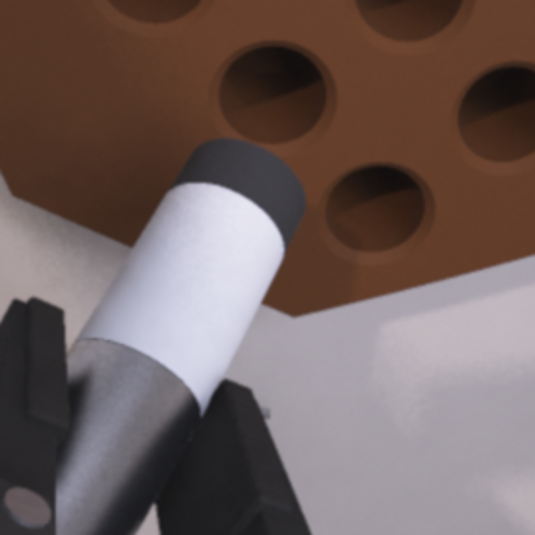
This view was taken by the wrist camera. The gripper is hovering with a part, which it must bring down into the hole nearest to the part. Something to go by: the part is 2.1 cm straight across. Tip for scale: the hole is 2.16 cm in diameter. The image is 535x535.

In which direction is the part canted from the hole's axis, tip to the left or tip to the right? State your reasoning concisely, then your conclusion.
Tip at (247, 185)
50 mm back along its center line: (103, 436)
If it were straight, that would be at (240, 397)
The difference has a component of 145.5 px to the left
At about 7.77 px/mm, that's 145.5 / 7.77 = 18.7 mm
Its tail end leans asin(18.7 / 50) = 22° that way, so its tip points to the right
So: Right
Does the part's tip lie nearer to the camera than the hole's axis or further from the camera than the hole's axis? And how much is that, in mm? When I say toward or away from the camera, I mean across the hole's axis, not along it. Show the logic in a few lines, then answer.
Tip at (247, 185), hole at (272, 100)
Gap along the axis ≈ 34.7 mm
Pushed straight in, it lands at (247, 93)
Its miss has a component of 7.5 px nearer to the camera
Scale that way ≈ 4.62 px/mm
Offset = 7.5 / 4.62 = 1.6 mm
So: Nearer, 1.6 mm
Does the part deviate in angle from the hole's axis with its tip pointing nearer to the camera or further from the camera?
Nearer
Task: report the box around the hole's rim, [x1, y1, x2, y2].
[218, 49, 327, 149]
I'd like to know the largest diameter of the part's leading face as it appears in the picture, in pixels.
127 px
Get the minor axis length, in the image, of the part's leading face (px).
80 px
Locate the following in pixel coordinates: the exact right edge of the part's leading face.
(306, 202)
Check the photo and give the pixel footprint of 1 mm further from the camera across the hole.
4.6
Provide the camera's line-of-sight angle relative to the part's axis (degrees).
51°
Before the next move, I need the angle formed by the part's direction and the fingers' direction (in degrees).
42°
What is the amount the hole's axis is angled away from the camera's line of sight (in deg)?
26°
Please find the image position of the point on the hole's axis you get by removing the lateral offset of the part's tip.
(277, 193)
